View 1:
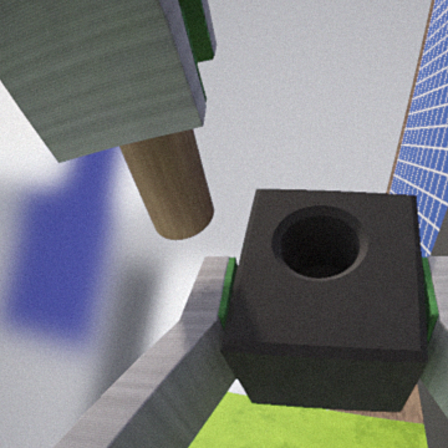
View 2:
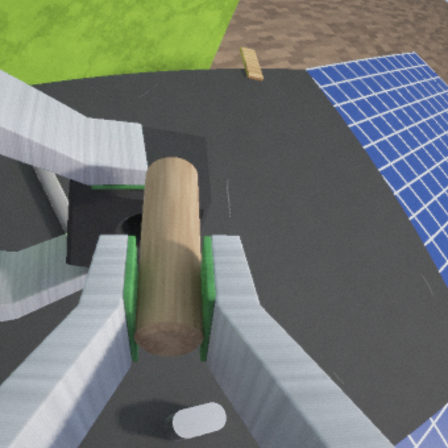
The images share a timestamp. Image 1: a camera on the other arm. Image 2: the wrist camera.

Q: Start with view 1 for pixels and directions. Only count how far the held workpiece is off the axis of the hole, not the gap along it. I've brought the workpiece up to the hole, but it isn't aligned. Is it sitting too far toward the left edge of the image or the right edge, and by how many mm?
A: The left edge, 25.3 mm

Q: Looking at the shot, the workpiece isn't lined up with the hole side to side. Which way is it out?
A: Left

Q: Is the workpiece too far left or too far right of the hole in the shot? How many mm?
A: Left, 25.3 mm

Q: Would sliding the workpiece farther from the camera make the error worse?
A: Yes

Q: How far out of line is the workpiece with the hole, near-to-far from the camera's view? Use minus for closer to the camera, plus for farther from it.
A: +11.3 mm

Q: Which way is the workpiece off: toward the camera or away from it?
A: Away from the camera, 11.3 mm.

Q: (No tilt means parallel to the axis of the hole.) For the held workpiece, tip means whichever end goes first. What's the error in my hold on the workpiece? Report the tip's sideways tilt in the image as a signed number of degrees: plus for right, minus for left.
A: -2°

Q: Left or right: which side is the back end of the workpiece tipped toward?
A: Right
